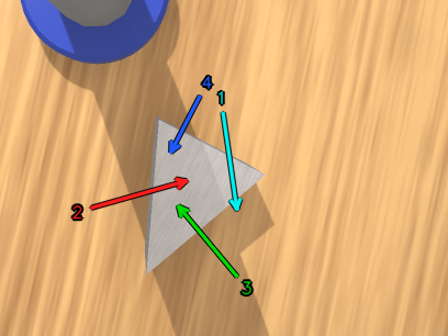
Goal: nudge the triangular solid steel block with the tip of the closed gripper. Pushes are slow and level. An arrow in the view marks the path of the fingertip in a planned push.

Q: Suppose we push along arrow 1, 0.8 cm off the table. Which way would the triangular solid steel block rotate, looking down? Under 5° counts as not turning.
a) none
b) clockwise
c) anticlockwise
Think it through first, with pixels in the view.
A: The push goes from (223, 113) to (236, 208).
In the view, it goes mostly down.
The center of mass is at (186, 182).
The push's line passes right of the center of mass.
Pushing down, right of the center of mass, turns it clockwise.
Answer: b
